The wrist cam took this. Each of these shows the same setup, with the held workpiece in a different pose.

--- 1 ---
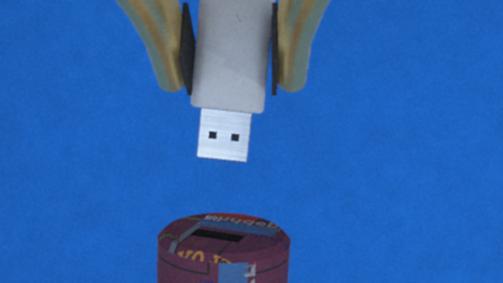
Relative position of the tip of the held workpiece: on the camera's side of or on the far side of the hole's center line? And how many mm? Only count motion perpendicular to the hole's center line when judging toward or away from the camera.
Far side, 1 mm
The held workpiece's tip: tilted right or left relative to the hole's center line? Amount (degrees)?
Left, 3°
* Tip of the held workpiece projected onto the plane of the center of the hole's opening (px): (219, 233)
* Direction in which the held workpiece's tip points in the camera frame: [-0.11, 0.98, 0.14]
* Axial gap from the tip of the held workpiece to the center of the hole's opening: 19 mm

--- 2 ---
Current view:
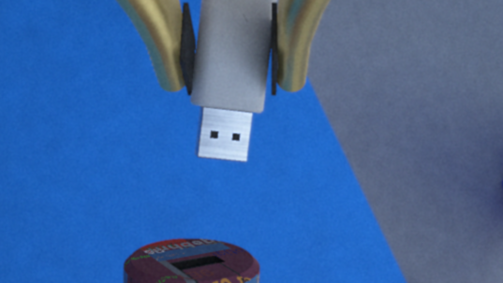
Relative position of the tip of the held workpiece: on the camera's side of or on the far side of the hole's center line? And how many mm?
Far side, 3 mm
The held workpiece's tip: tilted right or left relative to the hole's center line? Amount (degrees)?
Left, 4°
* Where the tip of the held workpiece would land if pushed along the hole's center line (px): (215, 259)
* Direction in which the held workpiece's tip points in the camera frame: [-0.13, 0.99, 0.10]
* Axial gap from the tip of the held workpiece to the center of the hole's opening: 25 mm

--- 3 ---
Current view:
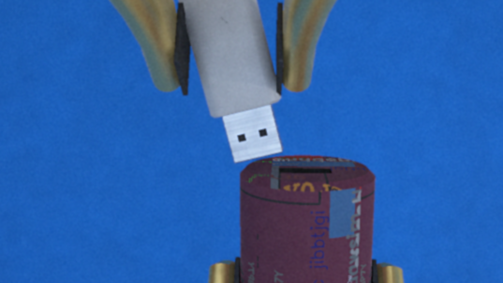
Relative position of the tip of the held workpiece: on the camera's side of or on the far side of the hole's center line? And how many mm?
Far side, 2 mm
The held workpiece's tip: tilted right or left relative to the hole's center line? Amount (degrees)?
Right, 15°
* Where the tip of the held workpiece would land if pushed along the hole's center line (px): (259, 168)
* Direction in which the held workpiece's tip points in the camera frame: [0.25, 0.95, 0.19]
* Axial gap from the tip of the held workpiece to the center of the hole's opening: 3 mm

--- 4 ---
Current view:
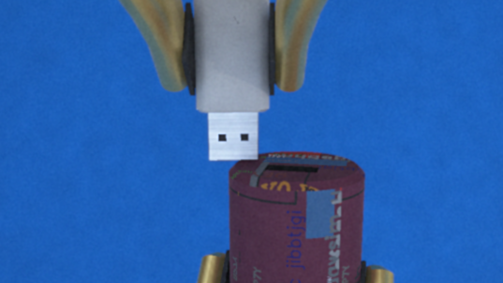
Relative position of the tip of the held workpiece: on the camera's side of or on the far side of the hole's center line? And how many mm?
Far side, 4 mm
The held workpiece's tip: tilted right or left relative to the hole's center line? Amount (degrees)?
0°
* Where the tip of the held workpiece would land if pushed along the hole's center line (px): (233, 164)
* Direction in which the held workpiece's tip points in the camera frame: [0.00, 0.97, 0.24]
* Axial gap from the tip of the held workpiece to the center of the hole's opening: 2 mm

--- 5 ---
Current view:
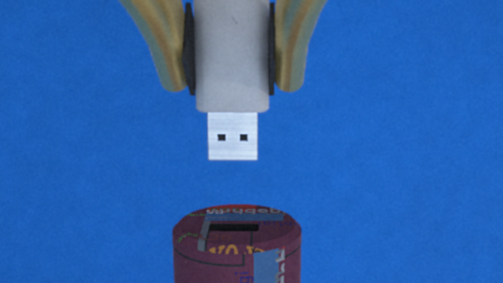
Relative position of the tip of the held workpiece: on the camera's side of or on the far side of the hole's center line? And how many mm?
0 mm
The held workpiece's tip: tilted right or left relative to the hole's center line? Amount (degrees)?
0°
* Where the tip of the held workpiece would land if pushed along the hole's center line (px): (234, 227)
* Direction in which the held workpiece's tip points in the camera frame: [0.00, 0.97, 0.24]
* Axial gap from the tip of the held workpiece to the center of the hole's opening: 18 mm

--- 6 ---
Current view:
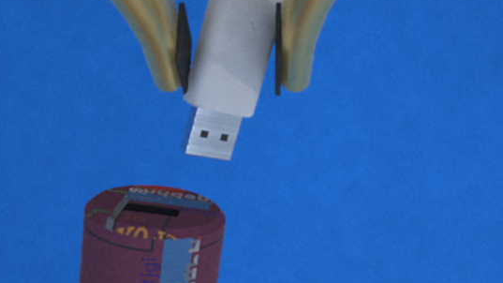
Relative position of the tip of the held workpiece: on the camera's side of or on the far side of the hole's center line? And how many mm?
Far side, 9 mm
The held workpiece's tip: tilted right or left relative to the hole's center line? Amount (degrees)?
Left, 8°
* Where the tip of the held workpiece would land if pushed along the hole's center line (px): (199, 202)
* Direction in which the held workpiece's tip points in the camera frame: [-0.28, 0.93, 0.24]
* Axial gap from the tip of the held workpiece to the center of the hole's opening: 12 mm

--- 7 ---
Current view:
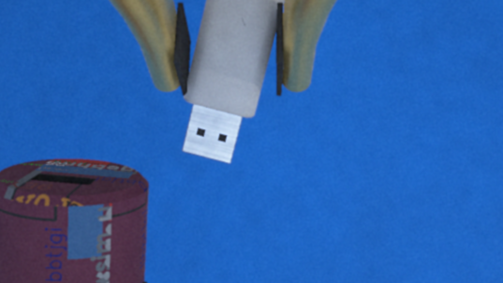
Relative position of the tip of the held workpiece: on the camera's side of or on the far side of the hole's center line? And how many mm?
Far side, 12 mm
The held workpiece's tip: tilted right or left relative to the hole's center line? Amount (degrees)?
Left, 10°
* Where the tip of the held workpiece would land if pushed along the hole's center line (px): (205, 170)
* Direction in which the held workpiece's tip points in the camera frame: [-0.25, 0.95, 0.19]
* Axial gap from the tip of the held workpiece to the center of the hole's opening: 4 mm

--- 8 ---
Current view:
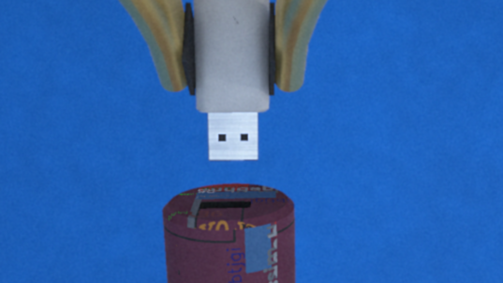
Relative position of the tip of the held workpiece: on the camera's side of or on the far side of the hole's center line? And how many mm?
Far side, 2 mm
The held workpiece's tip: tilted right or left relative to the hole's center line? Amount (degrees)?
Left, 1°
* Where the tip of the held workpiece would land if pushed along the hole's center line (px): (235, 202)
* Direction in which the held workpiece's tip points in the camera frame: [0.00, 0.97, 0.24]
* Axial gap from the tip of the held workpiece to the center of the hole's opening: 11 mm
